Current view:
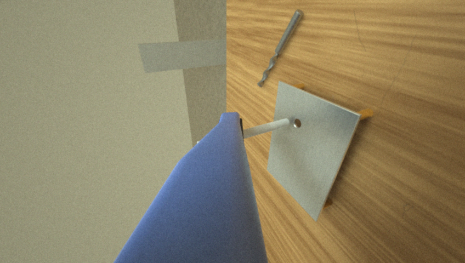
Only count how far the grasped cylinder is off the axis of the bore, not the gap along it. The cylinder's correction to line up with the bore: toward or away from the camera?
Toward
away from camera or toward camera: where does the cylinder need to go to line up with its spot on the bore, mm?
toward camera, 7 mm
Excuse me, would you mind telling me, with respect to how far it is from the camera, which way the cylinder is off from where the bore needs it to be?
Too far from the camera
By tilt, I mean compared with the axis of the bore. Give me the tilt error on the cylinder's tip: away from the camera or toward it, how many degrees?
Away from the camera, 3°
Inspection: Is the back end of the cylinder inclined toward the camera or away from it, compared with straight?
The back end is inclined 3° toward the camera.
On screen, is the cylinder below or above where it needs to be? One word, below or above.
above
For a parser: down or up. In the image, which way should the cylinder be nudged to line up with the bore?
down
